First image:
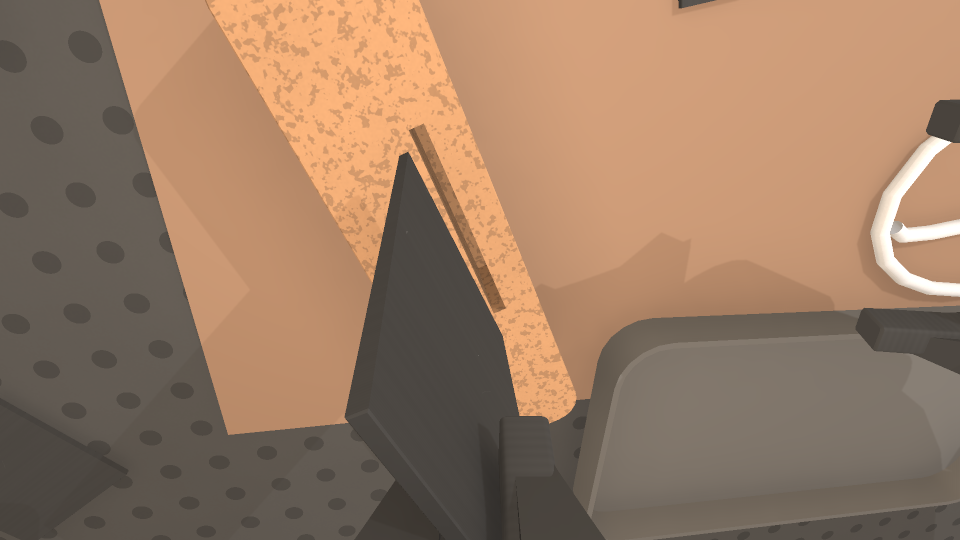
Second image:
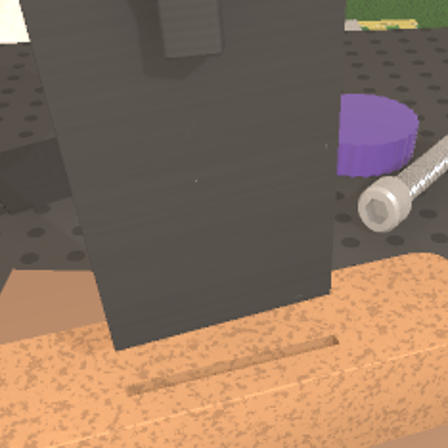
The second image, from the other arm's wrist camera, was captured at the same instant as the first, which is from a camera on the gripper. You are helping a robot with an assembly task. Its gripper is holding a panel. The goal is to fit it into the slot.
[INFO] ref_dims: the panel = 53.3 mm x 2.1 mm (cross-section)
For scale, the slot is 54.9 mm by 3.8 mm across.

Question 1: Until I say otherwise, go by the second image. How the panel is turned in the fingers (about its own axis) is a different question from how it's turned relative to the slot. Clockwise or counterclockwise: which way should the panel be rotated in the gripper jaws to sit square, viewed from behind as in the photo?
Clockwise
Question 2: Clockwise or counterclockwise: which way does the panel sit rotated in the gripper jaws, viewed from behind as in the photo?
Counterclockwise
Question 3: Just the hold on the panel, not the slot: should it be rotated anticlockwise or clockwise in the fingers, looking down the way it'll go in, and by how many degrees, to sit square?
Clockwise, 23°
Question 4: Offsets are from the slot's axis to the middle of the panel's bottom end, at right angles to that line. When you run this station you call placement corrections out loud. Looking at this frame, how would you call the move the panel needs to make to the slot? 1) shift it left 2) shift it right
2
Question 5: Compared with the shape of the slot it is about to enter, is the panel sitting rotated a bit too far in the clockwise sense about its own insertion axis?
No
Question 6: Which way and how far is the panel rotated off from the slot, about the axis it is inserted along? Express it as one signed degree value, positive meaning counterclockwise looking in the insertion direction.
+2°
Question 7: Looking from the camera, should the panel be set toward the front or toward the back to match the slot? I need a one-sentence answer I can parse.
It should be set toward the front.
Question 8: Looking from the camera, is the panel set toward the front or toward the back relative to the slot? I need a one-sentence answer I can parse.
It is set toward the back.
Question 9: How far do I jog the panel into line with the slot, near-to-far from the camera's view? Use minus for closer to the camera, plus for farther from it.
-2.9 mm
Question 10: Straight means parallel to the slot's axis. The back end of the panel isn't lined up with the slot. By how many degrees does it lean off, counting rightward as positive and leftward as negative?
-2°
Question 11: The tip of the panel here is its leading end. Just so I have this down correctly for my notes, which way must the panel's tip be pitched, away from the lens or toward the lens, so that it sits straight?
Away
